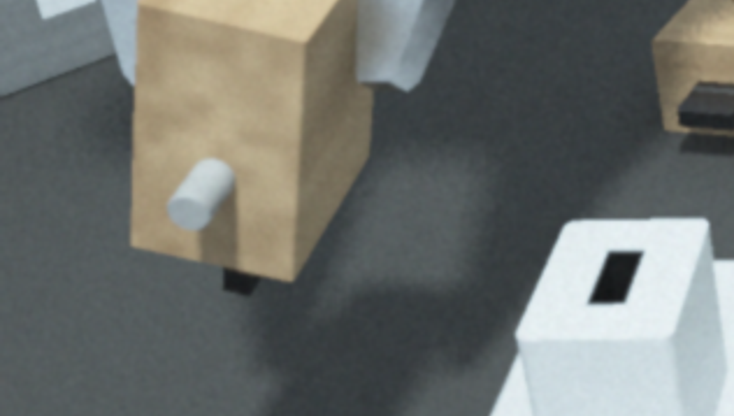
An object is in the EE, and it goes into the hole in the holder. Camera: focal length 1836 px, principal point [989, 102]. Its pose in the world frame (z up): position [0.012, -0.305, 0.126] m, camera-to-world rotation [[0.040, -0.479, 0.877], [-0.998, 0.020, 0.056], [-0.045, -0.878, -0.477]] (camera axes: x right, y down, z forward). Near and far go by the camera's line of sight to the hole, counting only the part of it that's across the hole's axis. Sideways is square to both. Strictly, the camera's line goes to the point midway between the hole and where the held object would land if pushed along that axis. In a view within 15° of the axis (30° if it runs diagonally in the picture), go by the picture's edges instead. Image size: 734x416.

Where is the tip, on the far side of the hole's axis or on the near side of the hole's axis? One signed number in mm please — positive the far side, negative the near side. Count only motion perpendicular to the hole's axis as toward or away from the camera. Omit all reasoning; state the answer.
15.1
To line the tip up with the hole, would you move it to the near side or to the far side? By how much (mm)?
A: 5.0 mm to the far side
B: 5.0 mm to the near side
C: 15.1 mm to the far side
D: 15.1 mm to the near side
D
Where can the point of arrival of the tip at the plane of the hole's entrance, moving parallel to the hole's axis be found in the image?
[255, 276]
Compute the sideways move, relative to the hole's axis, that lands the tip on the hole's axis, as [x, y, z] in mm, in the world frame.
[-1.0, -35.5, 0.0]
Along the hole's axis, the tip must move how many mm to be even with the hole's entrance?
0.9 mm
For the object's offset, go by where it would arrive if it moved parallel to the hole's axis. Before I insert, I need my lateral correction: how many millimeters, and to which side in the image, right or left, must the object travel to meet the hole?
32.1 mm, right
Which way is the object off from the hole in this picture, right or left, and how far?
Left, 32.1 mm
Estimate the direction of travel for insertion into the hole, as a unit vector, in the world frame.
[0.00, 0.00, -1.00]
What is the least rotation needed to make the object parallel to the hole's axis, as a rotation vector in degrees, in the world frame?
[-17, 3, 0]
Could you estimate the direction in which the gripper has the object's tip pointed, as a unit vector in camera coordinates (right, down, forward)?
[-0.24, 0.82, 0.52]
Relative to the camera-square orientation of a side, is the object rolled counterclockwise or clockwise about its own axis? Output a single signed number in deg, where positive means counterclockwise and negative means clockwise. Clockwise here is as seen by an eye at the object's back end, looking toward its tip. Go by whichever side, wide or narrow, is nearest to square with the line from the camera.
-19
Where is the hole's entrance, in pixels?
[616, 276]
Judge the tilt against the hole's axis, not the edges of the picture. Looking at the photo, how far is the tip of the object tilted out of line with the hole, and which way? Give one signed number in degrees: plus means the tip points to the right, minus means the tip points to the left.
-14°
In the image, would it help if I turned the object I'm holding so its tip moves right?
Yes
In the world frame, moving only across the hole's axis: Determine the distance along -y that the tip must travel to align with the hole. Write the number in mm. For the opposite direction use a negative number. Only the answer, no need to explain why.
35.5
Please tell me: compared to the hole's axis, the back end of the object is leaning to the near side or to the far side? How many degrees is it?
near side, 10 degrees
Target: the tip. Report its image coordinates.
[253, 269]
